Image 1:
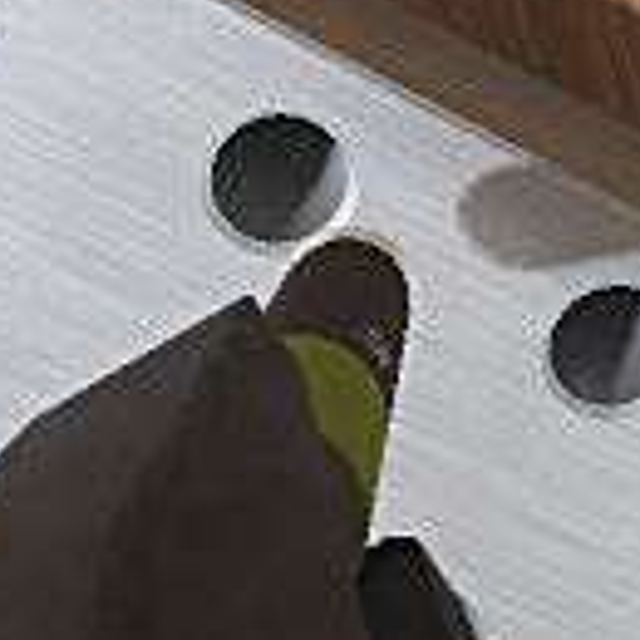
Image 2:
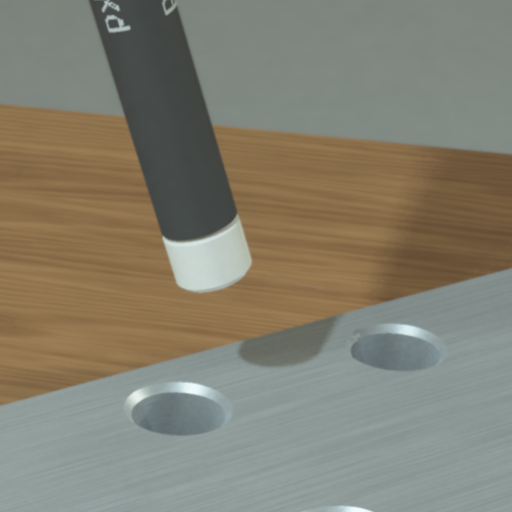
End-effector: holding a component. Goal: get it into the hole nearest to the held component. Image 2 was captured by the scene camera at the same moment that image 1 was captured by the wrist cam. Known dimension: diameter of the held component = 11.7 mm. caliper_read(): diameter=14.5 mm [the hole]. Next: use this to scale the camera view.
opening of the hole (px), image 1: [280, 183]
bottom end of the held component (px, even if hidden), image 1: [352, 286]
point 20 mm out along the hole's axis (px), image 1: [288, 262]
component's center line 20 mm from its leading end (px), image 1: [336, 326]
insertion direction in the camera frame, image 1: [-0.09, -0.29, 0.95]
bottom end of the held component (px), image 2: [215, 276]
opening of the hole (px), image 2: [178, 408]
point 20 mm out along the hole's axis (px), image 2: [182, 290]
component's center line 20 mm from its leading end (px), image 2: [179, 156]
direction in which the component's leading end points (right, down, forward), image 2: [0.29, 0.87, 0.40]
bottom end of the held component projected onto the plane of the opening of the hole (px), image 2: [210, 396]
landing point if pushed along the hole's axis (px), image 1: [337, 204]
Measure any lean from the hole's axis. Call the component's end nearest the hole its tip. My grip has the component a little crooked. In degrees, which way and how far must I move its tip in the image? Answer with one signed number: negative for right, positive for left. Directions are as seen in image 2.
17.2°
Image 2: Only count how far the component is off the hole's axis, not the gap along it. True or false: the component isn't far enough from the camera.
False
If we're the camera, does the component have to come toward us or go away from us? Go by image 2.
toward us
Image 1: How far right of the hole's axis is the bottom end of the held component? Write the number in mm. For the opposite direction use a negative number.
5.5
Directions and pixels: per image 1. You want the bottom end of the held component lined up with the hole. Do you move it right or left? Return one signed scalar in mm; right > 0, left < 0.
-5.5
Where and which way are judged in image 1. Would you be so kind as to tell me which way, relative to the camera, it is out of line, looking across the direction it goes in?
Away from the camera
